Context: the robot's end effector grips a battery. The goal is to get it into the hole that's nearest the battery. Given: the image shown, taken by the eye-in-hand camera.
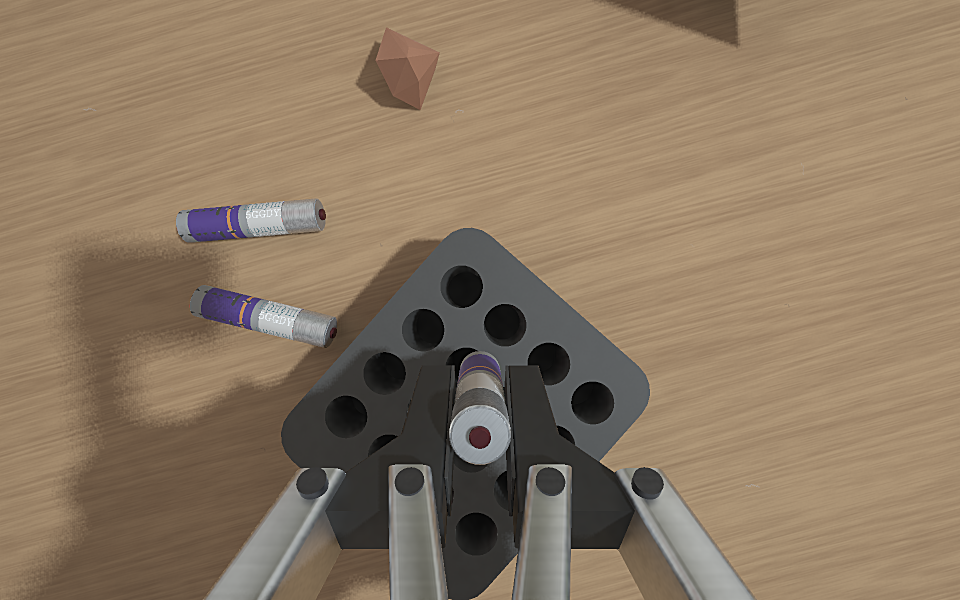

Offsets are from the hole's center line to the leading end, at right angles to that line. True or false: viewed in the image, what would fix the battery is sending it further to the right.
False
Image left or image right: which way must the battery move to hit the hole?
Image left
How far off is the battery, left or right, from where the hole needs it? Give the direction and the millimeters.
3.8 mm right
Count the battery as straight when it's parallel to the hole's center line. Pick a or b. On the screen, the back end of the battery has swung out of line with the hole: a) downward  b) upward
a
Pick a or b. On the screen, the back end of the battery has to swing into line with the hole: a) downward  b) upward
b
